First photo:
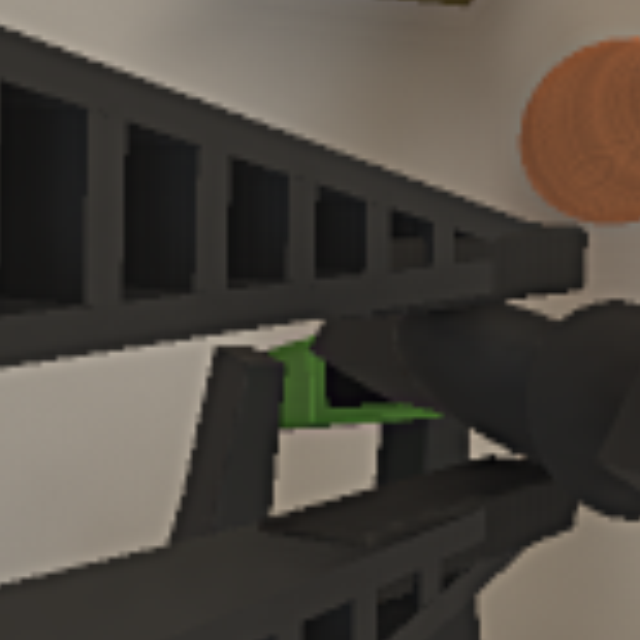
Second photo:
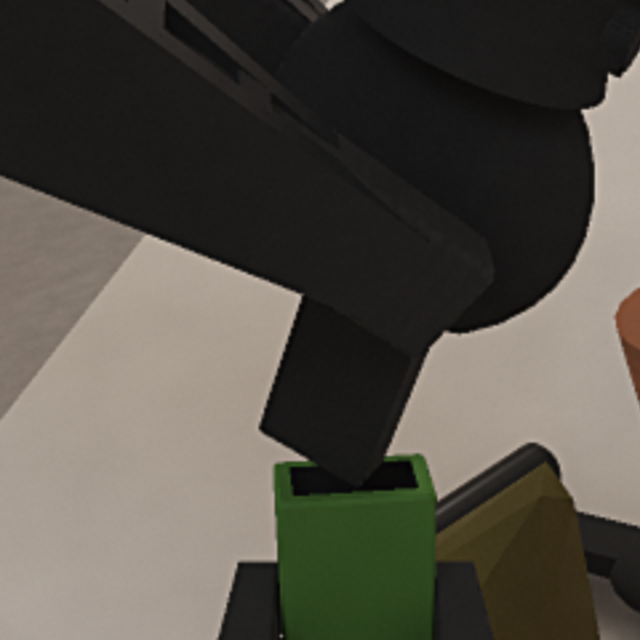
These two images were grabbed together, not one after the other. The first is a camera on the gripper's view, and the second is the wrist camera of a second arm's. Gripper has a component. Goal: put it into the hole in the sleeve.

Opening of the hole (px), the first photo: (384, 376)
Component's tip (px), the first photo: (360, 352)
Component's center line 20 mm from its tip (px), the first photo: (476, 378)
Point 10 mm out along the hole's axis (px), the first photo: (411, 371)
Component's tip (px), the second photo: (320, 448)
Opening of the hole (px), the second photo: (353, 477)
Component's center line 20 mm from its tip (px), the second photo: (384, 274)
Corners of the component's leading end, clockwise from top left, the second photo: (260, 432), (284, 410), (378, 464), (356, 487)
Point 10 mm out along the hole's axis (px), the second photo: (351, 382)
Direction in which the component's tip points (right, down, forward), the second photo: [-0.30, 0.68, 0.67]
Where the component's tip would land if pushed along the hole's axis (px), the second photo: (320, 467)
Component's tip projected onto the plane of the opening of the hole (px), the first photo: (354, 353)

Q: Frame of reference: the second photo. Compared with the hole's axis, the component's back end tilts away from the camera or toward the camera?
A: Toward

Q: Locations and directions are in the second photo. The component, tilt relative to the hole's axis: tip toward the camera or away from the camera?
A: Away

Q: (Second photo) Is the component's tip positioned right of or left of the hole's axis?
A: Left

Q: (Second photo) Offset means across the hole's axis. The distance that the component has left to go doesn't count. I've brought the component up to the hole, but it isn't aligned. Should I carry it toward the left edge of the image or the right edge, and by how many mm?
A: The right edge, 3.1 mm

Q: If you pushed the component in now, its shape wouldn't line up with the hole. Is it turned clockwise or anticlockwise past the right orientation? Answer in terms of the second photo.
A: It's turned clockwise past it.

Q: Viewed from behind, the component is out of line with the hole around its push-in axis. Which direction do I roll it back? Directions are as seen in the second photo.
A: Counterclockwise

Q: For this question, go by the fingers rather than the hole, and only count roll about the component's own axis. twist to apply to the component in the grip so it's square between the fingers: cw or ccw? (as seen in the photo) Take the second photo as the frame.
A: ccw

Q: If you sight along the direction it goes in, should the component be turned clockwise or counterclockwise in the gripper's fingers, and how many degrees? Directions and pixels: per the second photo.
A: Counterclockwise, 31 degrees

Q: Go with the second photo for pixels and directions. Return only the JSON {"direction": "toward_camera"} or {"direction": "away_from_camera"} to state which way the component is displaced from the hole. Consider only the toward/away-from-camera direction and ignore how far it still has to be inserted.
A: {"direction": "away_from_camera"}

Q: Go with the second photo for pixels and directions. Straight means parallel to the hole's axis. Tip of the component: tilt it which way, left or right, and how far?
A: 18° to the right

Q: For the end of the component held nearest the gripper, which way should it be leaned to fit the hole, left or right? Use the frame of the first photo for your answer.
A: left

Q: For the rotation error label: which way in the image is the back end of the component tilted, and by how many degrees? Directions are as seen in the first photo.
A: Right, 18°
